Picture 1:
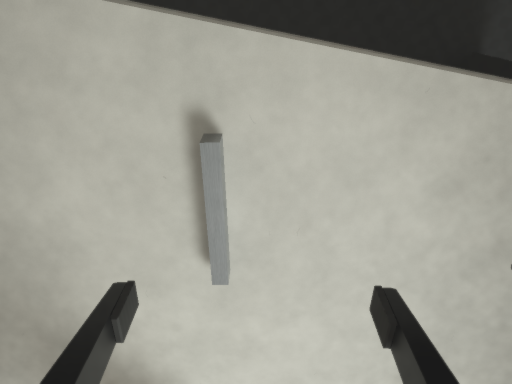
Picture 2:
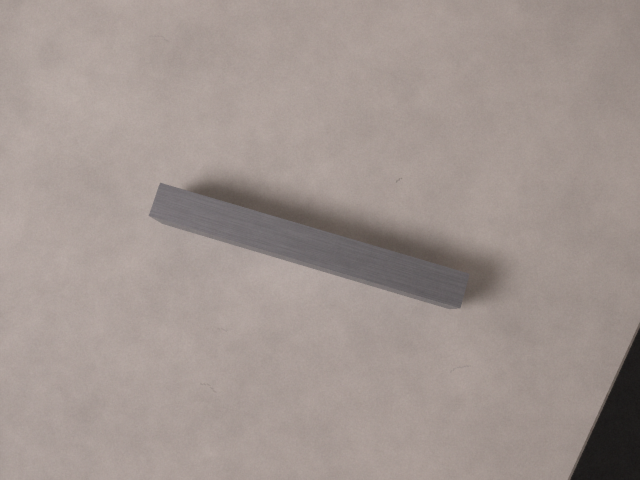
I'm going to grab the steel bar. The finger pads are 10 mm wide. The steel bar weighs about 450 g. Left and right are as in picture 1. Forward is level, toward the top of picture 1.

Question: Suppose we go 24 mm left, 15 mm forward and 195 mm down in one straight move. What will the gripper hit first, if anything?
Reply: Nothing
